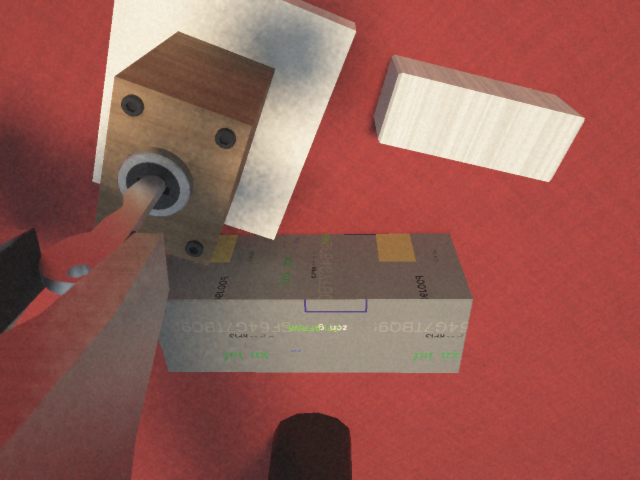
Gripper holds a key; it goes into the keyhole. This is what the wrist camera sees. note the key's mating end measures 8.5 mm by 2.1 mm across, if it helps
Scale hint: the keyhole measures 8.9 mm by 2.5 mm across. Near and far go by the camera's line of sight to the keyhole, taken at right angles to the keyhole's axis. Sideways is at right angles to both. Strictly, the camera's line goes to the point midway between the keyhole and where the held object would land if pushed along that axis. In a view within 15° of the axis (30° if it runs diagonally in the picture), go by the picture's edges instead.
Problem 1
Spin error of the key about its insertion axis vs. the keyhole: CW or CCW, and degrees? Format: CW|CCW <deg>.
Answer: CCW 18

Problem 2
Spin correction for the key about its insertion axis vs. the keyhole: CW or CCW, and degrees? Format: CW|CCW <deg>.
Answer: CW 18

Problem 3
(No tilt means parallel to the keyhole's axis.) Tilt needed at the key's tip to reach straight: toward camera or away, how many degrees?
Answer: Toward, 3°

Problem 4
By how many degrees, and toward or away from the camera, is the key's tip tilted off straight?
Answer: 3 degrees, away from the camera.

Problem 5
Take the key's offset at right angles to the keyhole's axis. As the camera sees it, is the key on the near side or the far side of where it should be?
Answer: the near side

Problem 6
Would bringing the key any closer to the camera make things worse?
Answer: Yes

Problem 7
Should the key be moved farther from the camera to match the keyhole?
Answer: Yes

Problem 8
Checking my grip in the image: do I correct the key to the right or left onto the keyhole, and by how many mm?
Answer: Right, 1.2 mm

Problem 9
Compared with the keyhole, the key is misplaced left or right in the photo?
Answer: Left

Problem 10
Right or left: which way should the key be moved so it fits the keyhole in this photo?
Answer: right
